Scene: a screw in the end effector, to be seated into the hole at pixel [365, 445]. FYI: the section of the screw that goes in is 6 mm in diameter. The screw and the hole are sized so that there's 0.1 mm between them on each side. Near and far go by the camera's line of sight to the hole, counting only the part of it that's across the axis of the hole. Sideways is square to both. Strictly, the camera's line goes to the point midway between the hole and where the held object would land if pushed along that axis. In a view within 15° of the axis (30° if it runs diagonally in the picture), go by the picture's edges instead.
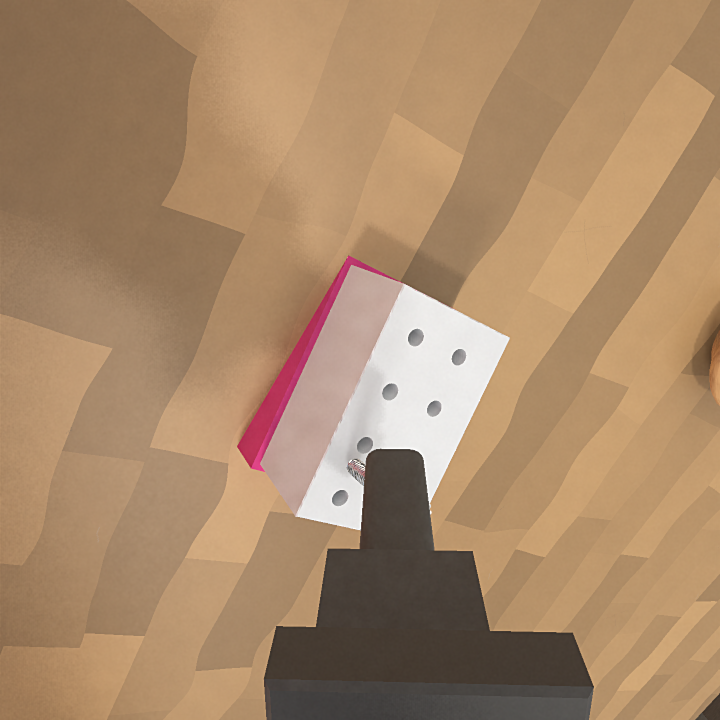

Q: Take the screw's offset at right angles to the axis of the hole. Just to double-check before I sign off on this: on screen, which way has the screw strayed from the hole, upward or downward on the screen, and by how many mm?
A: Downward, 7.6 mm
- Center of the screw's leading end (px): (354, 465)
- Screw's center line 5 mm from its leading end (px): (360, 471)
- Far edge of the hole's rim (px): (370, 450)
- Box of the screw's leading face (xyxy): [346, 458, 361, 473]
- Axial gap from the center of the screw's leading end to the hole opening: 1.6 mm
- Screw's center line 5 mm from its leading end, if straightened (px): (360, 472)
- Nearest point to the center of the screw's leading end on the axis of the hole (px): (367, 447)
